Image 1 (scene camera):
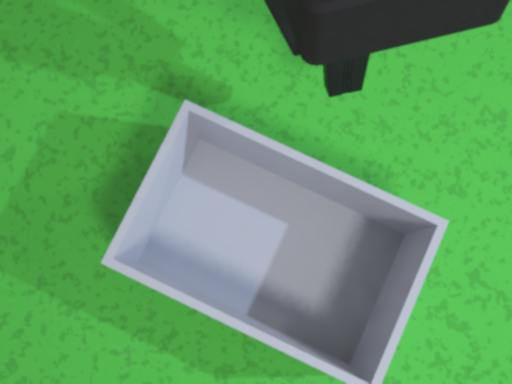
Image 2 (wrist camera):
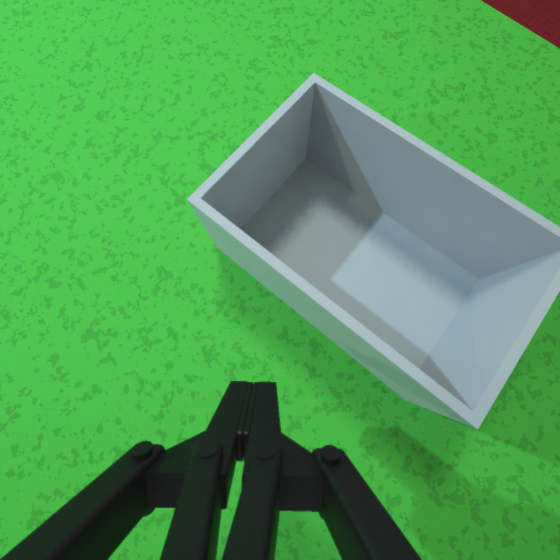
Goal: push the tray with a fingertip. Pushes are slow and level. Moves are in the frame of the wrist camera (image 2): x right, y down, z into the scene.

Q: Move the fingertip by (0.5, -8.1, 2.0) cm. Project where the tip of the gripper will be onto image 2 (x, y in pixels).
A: (268, 189)

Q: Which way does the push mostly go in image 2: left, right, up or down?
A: up

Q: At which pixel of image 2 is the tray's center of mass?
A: (358, 250)

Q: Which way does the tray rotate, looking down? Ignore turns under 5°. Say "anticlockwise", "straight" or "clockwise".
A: clockwise
